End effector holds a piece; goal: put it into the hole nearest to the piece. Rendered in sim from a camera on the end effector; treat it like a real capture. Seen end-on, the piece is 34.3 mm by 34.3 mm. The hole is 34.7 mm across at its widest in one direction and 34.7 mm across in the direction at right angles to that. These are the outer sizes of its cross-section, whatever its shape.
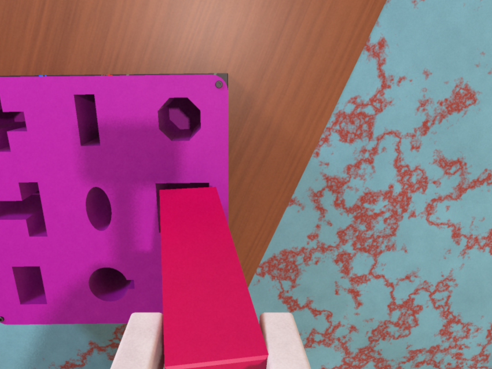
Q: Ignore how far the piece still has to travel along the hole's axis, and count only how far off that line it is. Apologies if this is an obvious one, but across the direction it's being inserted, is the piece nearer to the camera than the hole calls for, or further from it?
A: nearer
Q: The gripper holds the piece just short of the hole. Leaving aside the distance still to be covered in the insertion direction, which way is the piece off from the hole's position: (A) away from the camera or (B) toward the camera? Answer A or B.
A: B
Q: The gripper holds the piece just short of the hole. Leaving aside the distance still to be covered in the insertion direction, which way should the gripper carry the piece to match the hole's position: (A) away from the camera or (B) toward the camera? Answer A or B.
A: A
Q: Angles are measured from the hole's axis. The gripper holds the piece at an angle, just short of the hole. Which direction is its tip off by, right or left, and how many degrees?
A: Left, 10 degrees
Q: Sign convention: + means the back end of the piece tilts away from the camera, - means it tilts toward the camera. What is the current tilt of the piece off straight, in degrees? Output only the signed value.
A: +9
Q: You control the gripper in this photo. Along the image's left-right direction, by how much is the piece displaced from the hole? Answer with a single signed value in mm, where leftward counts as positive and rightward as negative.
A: -4 mm
